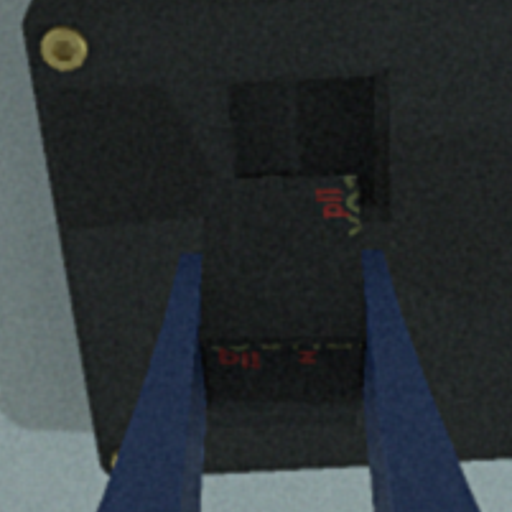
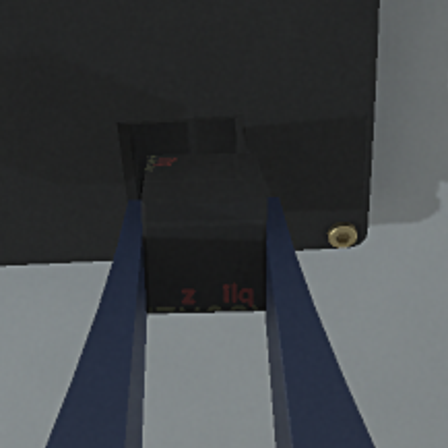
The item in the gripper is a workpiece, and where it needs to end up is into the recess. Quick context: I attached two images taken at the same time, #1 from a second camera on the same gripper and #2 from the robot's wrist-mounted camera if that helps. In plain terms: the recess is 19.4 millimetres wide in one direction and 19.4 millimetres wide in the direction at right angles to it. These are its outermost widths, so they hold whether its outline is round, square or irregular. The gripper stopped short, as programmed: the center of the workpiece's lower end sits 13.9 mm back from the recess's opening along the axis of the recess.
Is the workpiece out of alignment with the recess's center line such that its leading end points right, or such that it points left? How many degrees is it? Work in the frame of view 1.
1° right

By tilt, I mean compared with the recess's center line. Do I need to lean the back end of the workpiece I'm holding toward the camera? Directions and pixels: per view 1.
Yes.

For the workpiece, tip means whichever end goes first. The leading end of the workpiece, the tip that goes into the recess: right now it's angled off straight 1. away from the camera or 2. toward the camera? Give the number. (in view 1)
2

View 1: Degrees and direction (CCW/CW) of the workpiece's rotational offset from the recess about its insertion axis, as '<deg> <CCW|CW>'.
2 CW

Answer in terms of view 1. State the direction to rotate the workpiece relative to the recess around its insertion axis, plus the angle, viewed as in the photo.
counterclockwise, 2°

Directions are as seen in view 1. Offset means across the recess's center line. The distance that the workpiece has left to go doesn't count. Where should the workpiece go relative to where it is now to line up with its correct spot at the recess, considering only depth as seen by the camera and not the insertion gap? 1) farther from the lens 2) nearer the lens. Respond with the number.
2

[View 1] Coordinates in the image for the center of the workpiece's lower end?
(281, 223)

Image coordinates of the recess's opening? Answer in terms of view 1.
(304, 152)

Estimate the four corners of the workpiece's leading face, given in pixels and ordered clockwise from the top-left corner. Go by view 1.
(210, 178), (351, 176), (347, 264), (217, 266)

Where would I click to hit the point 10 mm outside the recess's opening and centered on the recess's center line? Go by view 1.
(306, 187)

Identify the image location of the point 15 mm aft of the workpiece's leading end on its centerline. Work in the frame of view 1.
(283, 319)

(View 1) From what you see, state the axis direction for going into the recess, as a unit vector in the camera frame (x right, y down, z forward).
[-0.01, -0.52, 0.85]

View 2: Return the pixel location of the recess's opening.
(185, 170)

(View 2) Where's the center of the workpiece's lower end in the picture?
(203, 204)

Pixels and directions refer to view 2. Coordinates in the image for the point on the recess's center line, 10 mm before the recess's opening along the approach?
(185, 204)

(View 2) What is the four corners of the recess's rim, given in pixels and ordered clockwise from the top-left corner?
(127, 130), (235, 123), (239, 209), (138, 214)

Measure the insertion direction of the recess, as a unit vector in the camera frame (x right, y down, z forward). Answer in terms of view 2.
[-0.02, -0.61, 0.79]

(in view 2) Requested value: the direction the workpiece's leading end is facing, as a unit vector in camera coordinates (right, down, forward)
[-0.01, -0.31, 0.95]

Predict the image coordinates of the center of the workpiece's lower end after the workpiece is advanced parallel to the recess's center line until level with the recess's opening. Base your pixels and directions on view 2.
(202, 157)

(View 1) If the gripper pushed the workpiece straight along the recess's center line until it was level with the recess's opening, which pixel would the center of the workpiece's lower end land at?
(280, 171)

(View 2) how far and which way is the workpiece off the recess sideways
3.1 mm right

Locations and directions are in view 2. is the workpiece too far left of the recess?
no
